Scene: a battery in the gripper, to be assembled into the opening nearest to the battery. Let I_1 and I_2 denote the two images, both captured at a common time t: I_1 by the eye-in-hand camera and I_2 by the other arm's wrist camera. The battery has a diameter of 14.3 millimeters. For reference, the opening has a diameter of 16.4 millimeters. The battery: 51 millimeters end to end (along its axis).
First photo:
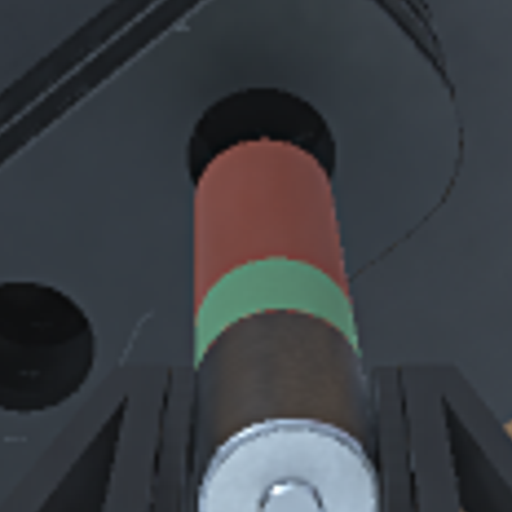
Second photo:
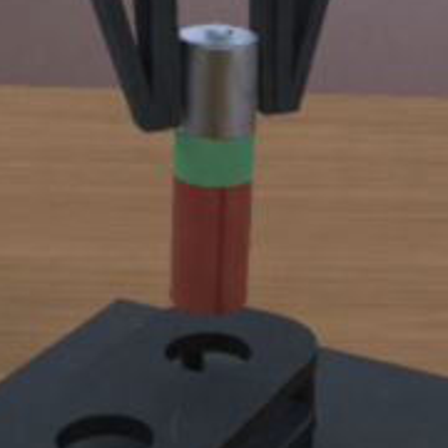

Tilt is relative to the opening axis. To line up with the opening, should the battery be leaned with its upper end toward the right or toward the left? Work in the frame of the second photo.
Its upper end should be leaned toward the left.
